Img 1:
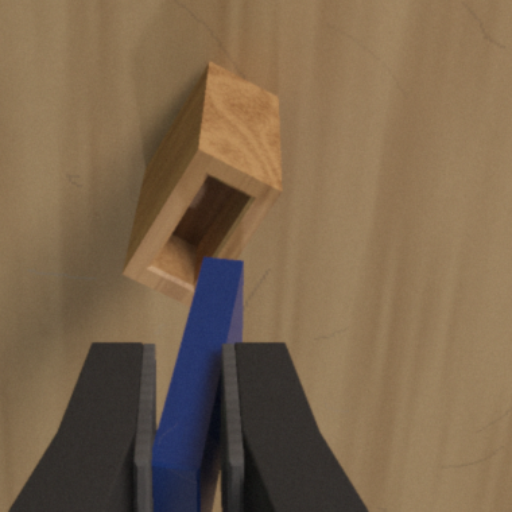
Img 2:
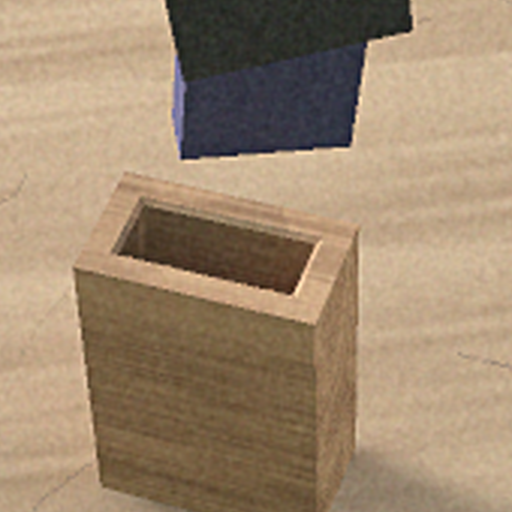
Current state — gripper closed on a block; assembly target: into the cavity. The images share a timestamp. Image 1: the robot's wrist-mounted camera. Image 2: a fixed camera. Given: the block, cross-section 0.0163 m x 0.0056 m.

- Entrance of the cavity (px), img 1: (200,233)
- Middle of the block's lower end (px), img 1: (224,303)
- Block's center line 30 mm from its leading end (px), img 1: (187,466)
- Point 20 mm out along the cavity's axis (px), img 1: (192,312)
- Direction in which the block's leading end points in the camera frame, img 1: [0.17, -0.47, 0.87]
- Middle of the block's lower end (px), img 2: (260,133)
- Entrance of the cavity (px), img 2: (216,245)
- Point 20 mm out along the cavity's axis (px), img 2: (208,91)
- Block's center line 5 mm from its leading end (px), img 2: (264,98)
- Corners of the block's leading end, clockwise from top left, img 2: (171,118), (339,105), (350,149), (180,163)
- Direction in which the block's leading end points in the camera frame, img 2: [-0.04, 0.59, 0.80]
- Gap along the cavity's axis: 10.2 mm
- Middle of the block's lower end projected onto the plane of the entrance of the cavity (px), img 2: (263,210)
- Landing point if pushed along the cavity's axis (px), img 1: (226,264)
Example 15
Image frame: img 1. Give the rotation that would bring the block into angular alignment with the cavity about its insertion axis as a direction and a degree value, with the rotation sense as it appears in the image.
clockwise 28.4 deg
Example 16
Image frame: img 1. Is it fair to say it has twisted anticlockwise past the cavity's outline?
Yes
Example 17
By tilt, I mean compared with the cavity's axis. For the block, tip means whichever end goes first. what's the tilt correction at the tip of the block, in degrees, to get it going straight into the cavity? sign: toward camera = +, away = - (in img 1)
-4.8°
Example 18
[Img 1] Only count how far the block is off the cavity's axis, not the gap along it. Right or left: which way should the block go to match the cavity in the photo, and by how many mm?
Left, 4.2 mm
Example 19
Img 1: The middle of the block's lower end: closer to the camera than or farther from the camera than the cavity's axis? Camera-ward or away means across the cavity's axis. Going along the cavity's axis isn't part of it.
Farther
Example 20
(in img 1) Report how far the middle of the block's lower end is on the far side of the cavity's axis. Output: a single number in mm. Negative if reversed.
5.0
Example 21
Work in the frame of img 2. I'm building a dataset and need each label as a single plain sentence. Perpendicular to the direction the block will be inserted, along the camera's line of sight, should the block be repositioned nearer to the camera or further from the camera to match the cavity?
It should be repositioned nearer to the camera.
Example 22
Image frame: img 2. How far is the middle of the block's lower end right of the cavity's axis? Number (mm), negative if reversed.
4.7
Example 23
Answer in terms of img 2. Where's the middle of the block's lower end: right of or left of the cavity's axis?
Right
